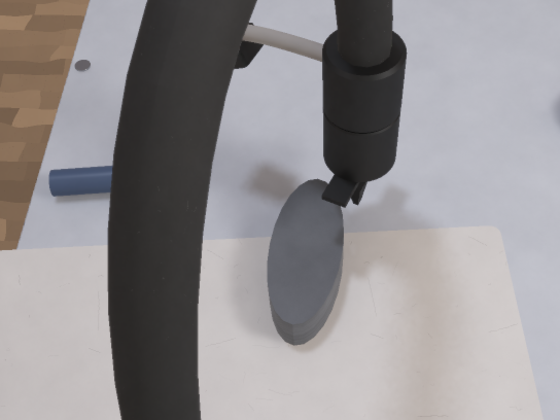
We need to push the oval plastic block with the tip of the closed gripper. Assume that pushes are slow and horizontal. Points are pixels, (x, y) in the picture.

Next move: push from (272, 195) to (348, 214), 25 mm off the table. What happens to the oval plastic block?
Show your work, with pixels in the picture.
In the picture, it goes mostly right.
The center of mass is at (306, 258).
The push's line passes above the center of mass.
Pushing right, above the center of mass, turns it clockwise.
Answer: It slides, and turns clockwise by about 35° (seen from above).
